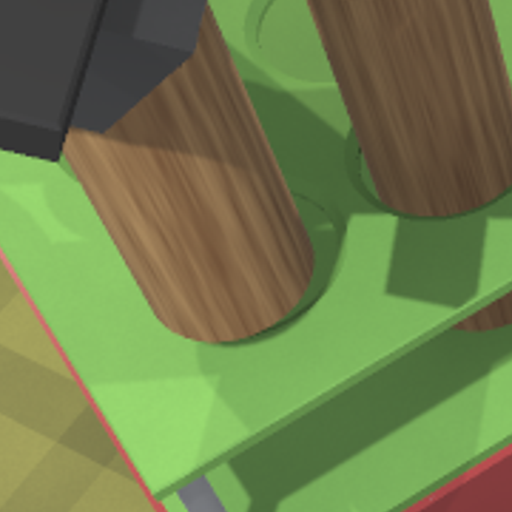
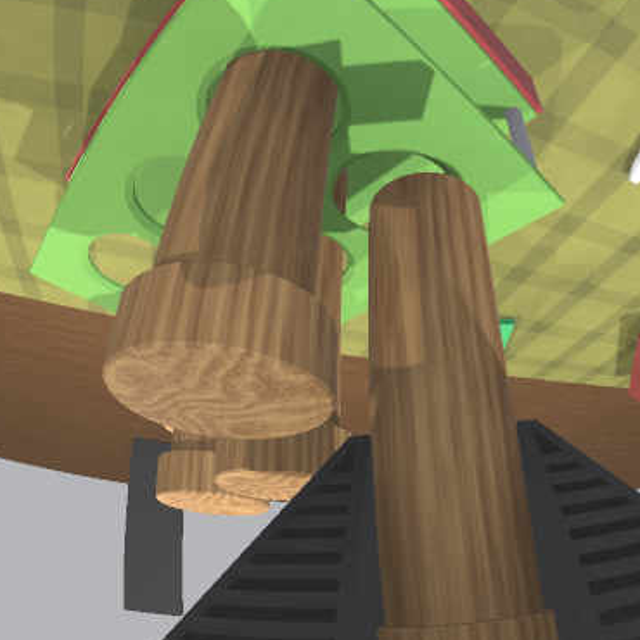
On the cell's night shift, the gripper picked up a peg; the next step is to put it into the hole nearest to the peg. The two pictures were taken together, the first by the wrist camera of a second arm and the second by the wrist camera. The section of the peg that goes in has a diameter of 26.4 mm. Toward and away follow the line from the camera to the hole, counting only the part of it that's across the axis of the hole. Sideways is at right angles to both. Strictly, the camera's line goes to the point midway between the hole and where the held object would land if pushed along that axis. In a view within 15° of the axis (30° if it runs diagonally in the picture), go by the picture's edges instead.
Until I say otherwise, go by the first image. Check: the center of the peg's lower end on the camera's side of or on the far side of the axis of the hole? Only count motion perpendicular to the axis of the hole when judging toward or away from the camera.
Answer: camera's side
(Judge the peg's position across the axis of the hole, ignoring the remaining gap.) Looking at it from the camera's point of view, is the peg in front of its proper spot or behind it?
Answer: front
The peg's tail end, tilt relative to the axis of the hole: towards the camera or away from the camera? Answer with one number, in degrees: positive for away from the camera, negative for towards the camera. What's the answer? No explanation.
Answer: 0
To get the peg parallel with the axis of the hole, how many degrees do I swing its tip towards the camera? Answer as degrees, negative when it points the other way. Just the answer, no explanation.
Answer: 0
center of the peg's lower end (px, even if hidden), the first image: (234, 280)
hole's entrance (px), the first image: (245, 253)
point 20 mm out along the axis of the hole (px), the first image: (207, 175)
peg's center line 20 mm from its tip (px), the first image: (195, 201)
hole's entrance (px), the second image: (392, 200)
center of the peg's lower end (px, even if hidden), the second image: (424, 206)
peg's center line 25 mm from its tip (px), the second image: (431, 294)
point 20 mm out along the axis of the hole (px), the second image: (393, 266)
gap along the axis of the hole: 4 mm
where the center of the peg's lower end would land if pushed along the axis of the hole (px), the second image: (423, 195)
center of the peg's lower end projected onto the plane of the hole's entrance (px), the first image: (241, 293)
